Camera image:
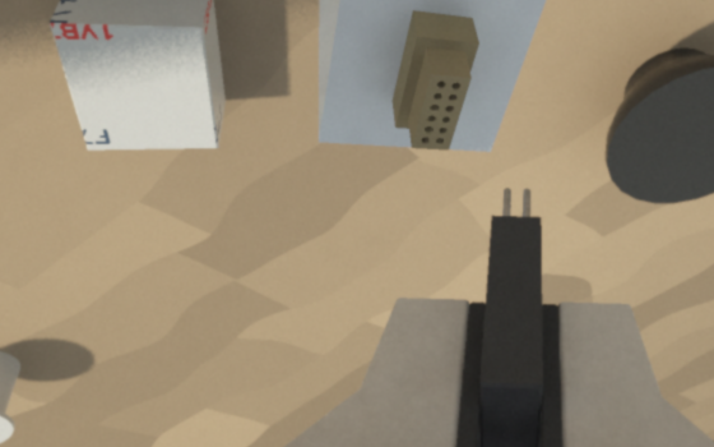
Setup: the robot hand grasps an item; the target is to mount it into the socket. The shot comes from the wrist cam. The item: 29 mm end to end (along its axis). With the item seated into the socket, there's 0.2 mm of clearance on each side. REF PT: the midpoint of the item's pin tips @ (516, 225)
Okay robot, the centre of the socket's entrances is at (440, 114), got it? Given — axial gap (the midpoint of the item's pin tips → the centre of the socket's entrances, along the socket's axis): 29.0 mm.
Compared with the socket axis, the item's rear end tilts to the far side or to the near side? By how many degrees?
8 deg to the near side
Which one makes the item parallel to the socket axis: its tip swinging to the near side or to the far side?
near side
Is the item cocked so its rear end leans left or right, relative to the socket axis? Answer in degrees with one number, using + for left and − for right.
+12
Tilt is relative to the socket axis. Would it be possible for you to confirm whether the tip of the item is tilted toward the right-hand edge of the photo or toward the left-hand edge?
It is tilted toward the right-hand edge.
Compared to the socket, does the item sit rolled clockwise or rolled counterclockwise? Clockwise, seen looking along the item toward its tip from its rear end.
counterclockwise
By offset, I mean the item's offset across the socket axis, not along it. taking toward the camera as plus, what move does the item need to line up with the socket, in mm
-4.3 mm
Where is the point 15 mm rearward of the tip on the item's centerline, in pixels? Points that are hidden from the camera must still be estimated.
(513, 318)
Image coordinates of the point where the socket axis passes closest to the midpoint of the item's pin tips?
(465, 256)
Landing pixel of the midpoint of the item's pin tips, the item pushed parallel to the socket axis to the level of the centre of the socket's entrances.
(481, 86)
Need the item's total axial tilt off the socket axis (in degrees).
14
